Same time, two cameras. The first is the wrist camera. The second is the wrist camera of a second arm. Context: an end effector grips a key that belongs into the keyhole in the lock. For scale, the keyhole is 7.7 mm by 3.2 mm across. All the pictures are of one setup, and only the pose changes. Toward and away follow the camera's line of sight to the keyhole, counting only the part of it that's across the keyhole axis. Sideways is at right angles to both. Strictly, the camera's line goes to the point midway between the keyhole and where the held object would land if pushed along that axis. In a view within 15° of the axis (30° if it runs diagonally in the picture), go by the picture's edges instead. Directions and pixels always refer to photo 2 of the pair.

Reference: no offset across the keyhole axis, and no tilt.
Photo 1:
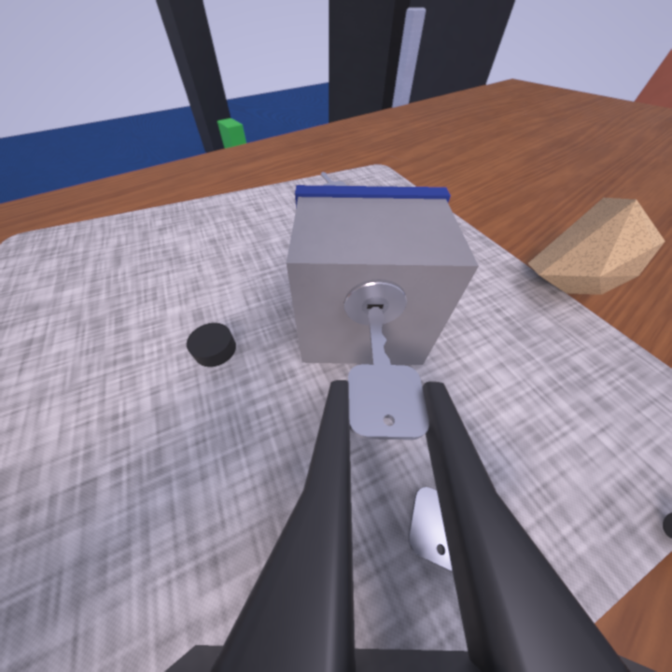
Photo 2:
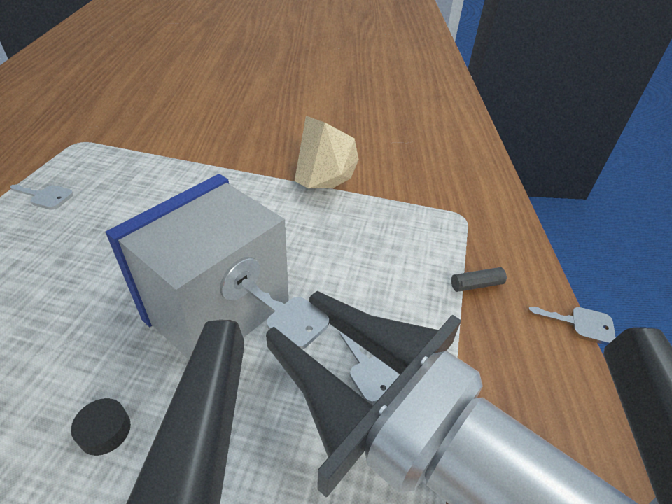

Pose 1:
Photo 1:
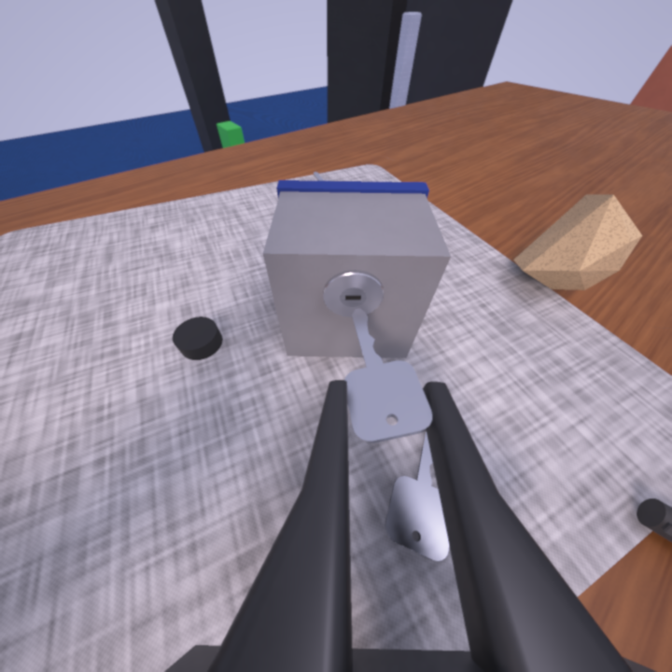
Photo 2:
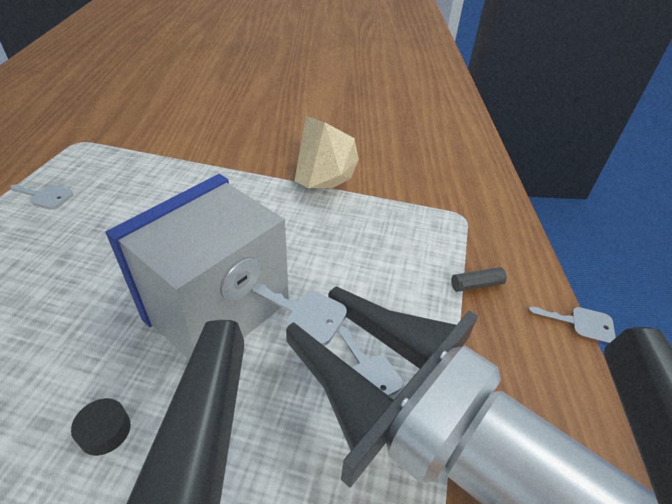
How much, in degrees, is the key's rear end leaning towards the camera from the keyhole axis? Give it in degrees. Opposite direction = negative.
-4

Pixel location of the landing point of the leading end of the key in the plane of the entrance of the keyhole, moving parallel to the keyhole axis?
[245, 279]

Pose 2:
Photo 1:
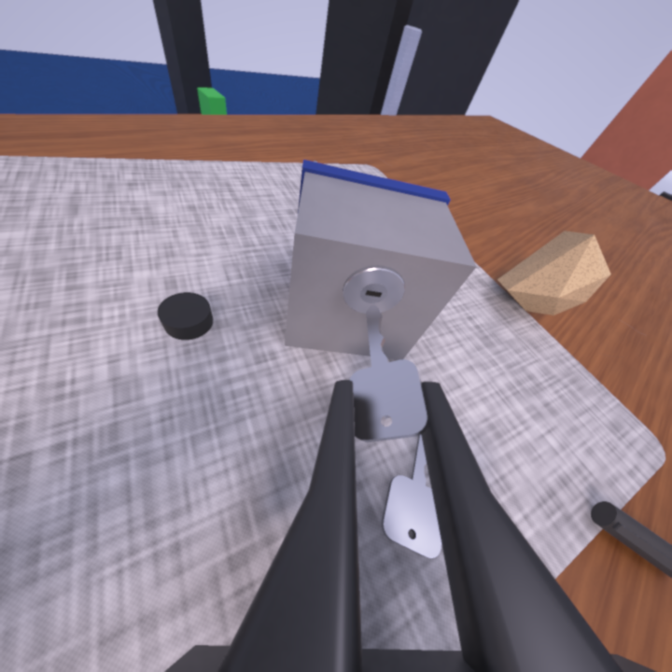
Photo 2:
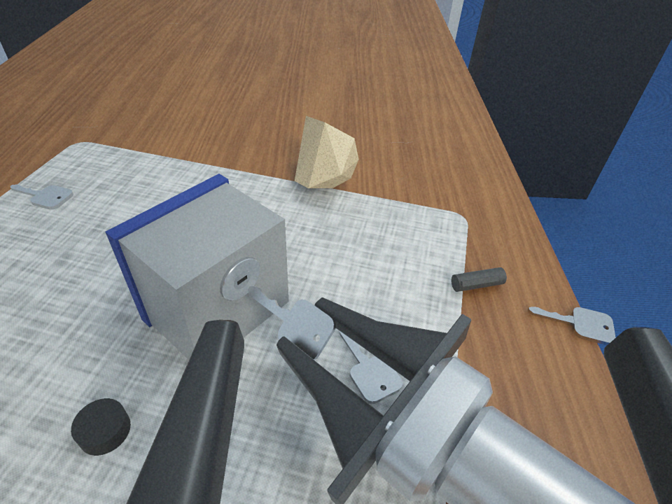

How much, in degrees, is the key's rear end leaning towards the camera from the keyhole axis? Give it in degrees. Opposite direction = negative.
-2

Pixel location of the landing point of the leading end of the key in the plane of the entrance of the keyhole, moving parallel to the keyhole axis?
[242, 282]

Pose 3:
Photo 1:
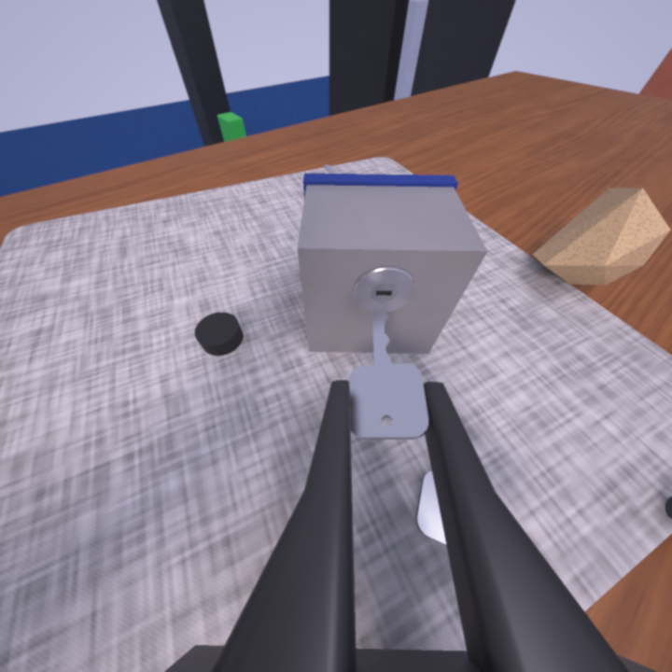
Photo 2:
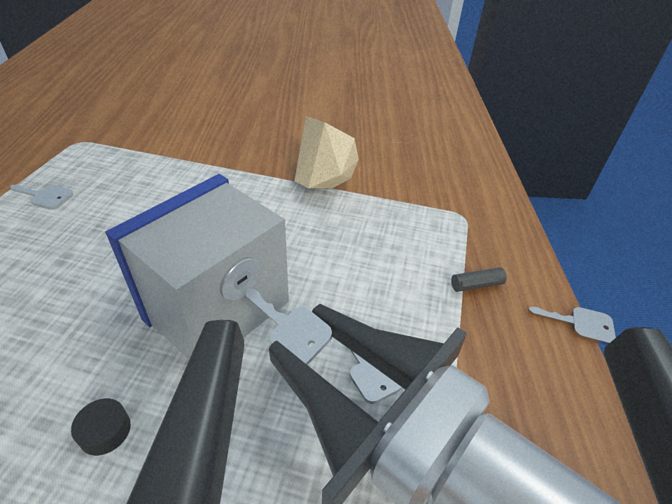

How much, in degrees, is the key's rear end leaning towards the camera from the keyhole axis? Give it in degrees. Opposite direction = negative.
0

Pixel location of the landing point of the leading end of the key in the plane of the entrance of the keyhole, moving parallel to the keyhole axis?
[239, 283]
